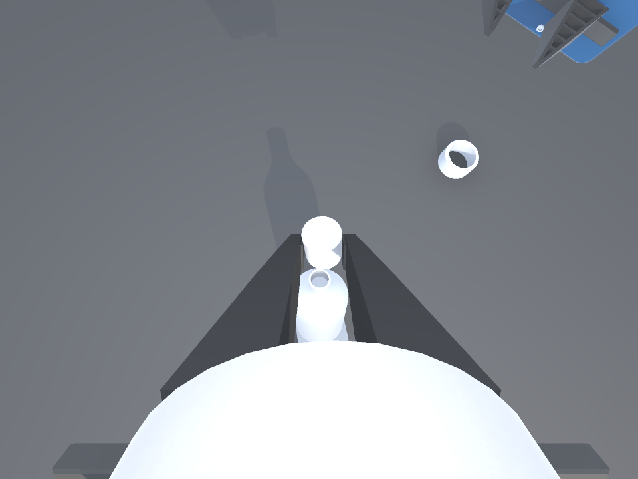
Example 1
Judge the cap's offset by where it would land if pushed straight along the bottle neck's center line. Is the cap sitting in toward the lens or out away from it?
in

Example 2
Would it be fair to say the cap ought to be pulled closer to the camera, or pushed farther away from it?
pushed

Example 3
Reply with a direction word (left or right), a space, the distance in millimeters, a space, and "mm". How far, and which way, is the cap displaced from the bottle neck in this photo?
right 2.2 mm

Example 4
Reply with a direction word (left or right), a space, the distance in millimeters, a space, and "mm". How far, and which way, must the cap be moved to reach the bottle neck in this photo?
left 2.2 mm

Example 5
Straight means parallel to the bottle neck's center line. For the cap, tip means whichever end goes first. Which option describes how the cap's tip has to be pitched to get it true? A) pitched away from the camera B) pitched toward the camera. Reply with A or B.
B

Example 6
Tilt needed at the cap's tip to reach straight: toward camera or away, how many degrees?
Toward, 3°

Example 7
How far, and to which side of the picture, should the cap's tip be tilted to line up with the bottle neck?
3° to the left

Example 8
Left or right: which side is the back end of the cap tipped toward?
Left

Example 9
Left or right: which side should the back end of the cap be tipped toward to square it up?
Right
